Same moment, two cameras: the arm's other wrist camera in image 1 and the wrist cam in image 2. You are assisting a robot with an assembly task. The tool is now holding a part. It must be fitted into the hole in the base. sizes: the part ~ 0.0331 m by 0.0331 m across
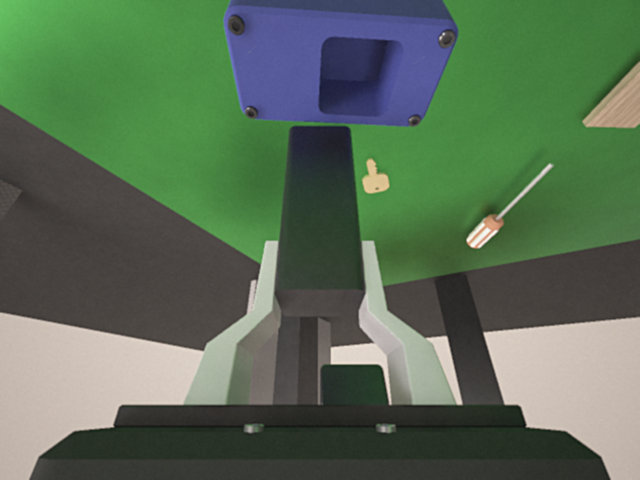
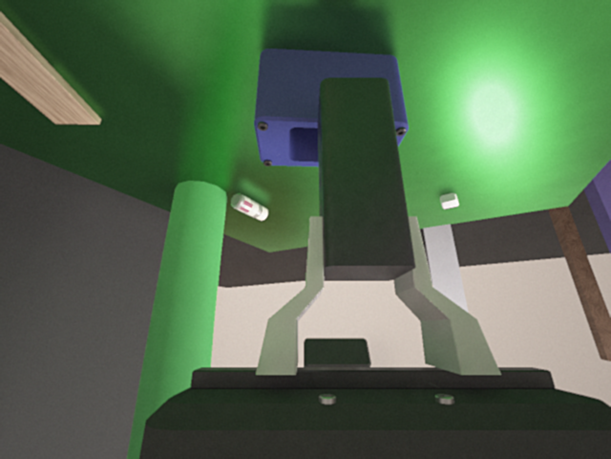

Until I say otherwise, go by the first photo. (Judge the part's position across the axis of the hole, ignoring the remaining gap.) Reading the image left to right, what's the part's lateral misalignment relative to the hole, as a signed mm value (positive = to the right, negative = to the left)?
-20.6 mm
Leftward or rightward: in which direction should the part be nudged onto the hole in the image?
Rightward
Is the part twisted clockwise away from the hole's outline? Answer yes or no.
No
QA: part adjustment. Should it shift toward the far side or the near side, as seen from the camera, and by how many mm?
Near side, 35.6 mm
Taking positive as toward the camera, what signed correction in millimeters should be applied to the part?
+35.6 mm
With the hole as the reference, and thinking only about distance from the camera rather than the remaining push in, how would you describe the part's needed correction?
Closer to the camera
